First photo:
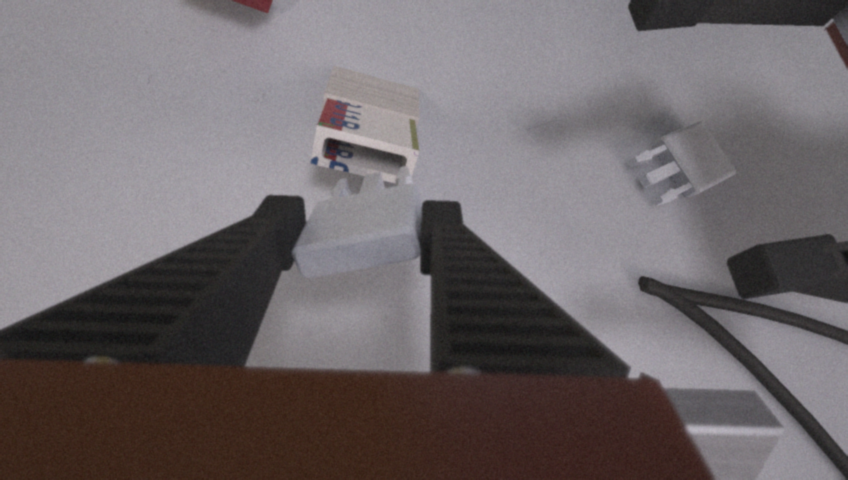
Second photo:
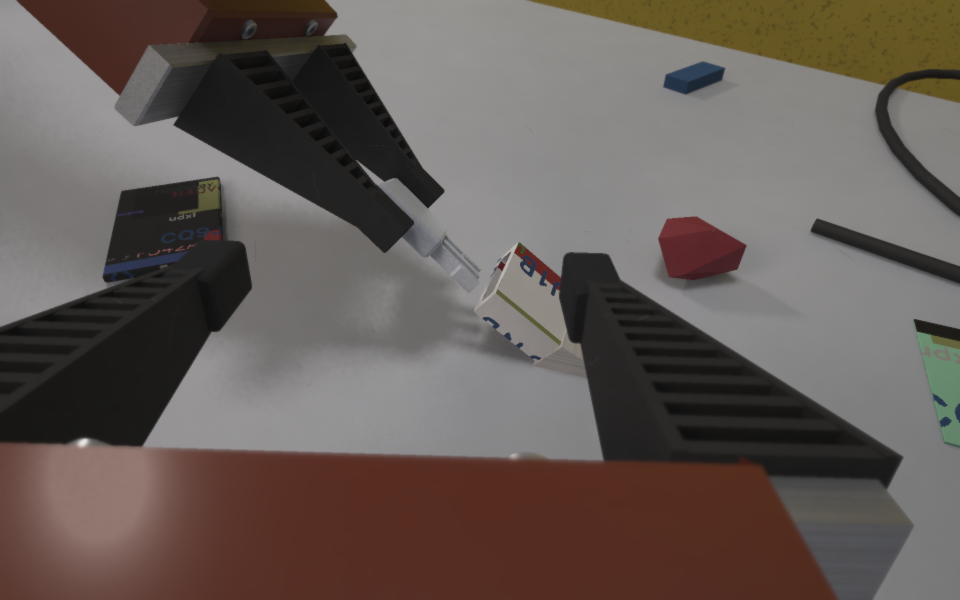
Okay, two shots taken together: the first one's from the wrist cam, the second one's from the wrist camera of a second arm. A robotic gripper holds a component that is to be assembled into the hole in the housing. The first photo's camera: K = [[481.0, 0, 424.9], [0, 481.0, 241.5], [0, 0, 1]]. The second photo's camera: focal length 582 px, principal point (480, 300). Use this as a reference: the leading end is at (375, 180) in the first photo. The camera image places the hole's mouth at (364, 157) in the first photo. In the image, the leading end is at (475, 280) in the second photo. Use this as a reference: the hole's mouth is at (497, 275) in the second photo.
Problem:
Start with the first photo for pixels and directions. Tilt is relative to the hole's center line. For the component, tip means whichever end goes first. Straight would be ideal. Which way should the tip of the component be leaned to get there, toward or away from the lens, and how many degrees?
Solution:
Toward the lens, 3°
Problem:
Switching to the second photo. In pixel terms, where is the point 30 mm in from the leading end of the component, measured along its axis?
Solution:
(404, 211)
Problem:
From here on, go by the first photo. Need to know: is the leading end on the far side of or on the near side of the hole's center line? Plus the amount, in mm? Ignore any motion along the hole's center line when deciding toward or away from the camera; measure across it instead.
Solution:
far side, 4.6 mm
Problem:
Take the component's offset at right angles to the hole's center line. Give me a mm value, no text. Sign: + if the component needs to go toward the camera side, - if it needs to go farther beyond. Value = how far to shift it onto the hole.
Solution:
4.6
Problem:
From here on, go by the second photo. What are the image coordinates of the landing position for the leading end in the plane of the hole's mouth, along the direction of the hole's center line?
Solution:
(485, 289)
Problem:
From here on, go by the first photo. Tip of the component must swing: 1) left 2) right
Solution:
1
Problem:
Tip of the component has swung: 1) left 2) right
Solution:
2
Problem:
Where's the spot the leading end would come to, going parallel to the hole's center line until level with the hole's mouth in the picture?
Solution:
(375, 173)
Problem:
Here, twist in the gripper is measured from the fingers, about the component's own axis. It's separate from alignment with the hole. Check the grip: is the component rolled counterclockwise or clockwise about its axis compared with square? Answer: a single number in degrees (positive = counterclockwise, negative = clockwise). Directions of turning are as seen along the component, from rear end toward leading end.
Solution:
14
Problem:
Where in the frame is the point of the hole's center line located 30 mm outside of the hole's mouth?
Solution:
(359, 210)
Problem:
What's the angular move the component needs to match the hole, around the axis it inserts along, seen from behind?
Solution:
28 degrees clockwise
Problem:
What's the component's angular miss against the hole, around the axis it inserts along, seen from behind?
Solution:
28 degrees counterclockwise
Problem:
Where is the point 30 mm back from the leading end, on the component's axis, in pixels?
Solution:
(361, 232)
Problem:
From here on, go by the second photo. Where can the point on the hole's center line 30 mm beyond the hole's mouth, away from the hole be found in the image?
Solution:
(421, 212)
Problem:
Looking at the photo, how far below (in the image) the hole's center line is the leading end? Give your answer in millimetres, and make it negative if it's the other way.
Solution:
5.6
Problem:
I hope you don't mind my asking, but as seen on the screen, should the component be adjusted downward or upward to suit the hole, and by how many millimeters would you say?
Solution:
Upward, 5.6 mm
